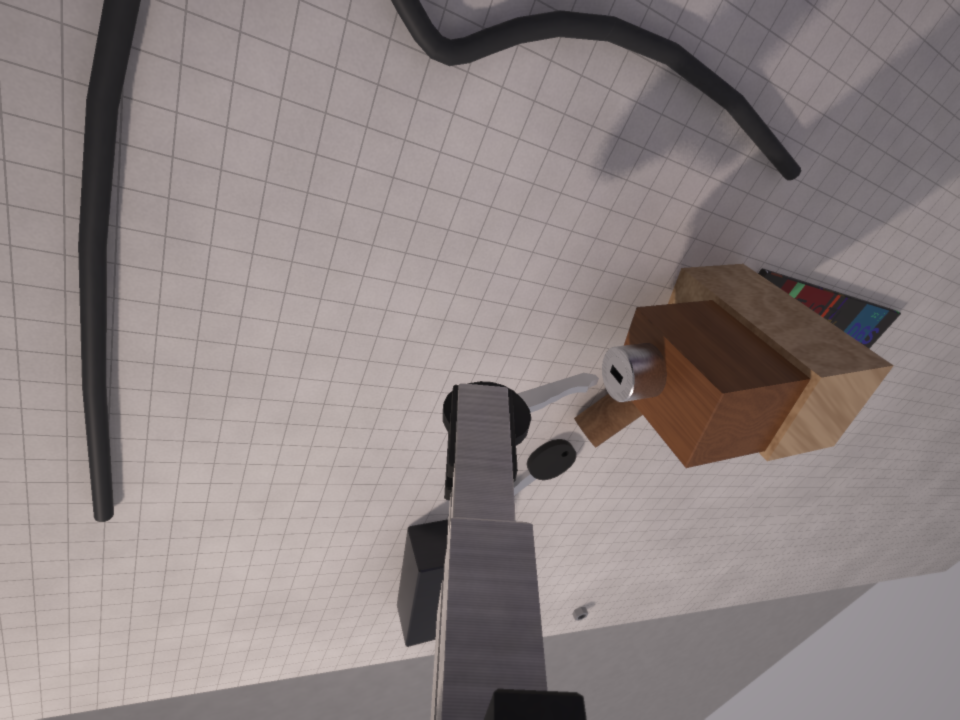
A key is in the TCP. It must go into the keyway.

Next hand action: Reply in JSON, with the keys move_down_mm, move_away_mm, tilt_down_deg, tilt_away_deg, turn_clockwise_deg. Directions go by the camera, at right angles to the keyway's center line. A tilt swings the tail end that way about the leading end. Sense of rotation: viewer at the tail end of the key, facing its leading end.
{"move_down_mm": -0.7, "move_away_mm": 5.8, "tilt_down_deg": -8, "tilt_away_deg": 8, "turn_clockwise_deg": -2}
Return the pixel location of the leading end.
(595, 379)
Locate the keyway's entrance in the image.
(616, 374)
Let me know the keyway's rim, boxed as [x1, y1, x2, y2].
[609, 364, 623, 385]
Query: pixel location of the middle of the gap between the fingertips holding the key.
(480, 404)
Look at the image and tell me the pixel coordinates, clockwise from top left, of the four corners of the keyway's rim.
(612, 364), (623, 377), (620, 385), (609, 371)
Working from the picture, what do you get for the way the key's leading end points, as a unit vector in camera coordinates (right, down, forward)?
[0.86, -0.23, 0.46]
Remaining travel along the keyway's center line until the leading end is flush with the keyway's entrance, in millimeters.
11.6 mm
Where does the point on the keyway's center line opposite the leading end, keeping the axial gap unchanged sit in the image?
(586, 378)
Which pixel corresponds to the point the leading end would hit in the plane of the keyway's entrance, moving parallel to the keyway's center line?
(626, 375)
